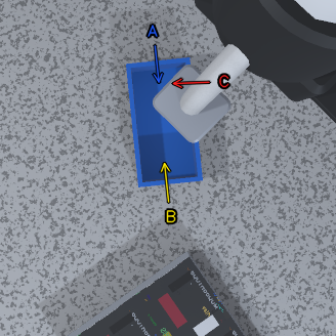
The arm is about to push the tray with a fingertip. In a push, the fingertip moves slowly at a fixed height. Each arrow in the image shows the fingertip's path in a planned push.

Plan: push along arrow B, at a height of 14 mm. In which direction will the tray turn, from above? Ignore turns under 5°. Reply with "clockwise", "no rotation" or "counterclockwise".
no rotation
